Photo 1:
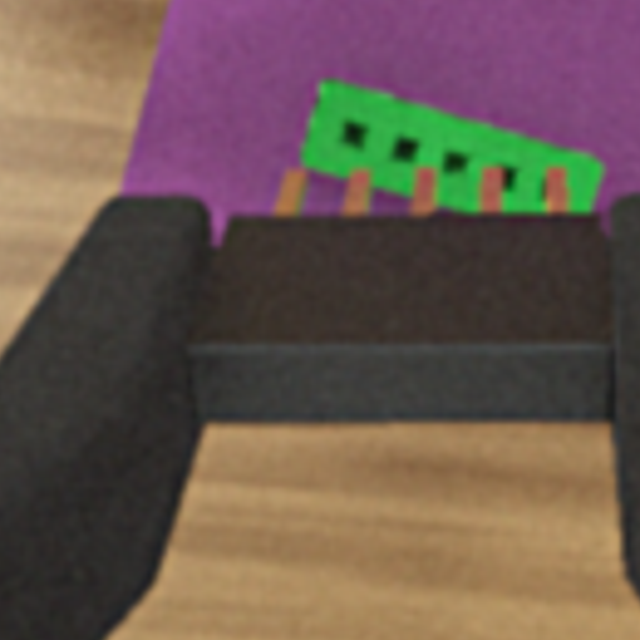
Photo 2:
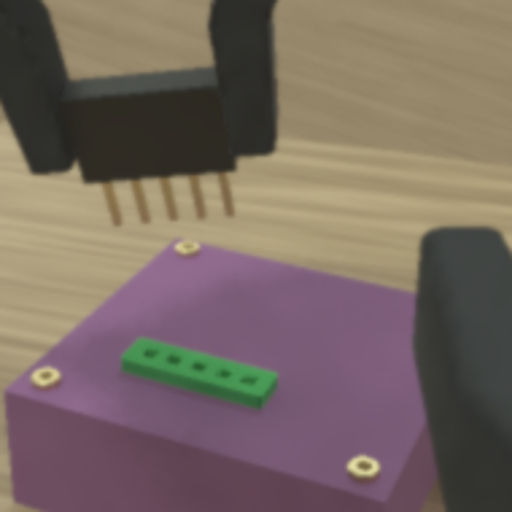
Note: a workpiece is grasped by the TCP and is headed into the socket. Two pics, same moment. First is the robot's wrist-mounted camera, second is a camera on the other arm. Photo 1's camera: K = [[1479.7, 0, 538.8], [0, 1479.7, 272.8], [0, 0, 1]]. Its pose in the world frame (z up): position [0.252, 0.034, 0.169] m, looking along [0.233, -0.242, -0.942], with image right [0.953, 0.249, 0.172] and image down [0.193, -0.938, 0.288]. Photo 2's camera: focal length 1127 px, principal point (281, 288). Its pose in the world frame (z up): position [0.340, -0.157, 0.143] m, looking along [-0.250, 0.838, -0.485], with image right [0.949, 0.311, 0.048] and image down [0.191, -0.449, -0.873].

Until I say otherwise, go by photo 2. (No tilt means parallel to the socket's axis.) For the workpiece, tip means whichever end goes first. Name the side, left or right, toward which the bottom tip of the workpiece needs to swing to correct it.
left

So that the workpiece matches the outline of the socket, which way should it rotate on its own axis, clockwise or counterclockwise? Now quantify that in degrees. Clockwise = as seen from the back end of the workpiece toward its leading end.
19.8 degrees clockwise

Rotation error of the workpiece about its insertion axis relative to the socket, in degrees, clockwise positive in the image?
-19.8

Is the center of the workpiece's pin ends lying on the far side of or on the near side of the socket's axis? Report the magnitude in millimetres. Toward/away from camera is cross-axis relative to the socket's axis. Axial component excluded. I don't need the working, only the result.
6.0 mm to the far side

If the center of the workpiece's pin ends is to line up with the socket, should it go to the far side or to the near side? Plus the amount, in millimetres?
6.0 mm to the near side

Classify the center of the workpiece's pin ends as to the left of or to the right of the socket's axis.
Left

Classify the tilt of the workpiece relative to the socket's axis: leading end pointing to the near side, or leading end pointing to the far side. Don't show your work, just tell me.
Far side

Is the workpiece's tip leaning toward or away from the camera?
It's leaning away from the camera.

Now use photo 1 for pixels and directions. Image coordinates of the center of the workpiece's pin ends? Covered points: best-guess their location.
(427, 177)

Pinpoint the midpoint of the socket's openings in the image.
(455, 164)

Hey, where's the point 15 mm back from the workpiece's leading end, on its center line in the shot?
(414, 275)

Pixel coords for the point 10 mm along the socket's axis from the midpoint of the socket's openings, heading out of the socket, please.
(468, 188)

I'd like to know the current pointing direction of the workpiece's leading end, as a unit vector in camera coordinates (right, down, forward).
[-0.01, -0.51, 0.86]

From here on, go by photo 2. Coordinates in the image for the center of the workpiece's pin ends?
(174, 218)

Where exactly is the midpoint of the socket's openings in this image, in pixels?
(198, 366)

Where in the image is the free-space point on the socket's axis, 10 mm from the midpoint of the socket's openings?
(199, 319)

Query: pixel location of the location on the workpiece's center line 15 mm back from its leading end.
(157, 150)

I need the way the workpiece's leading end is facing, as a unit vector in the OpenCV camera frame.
[0.13, 0.73, 0.67]

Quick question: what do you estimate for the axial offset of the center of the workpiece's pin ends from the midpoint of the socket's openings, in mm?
27.3

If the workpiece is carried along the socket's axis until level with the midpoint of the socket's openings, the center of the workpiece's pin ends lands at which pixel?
(174, 348)

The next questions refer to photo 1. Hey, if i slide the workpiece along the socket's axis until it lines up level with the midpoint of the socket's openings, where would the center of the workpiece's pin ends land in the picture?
(398, 112)

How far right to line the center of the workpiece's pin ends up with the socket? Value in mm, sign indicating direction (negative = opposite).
5.4
